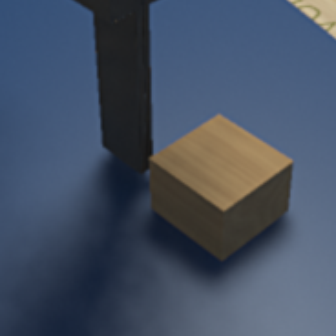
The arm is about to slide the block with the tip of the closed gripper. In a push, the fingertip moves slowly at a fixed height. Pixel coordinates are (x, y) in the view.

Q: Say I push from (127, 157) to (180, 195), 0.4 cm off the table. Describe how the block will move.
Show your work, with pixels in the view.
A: In the view, it goes mostly right.
The center of mass is at (220, 184). Projected to the push's height, it's at (219, 201).
The push's line passes below the center of mass.
Pushing right, below the center of mass, turns it counterclockwise.
Answer: It slides, and turns counterclockwise by about 15° (seen from above).
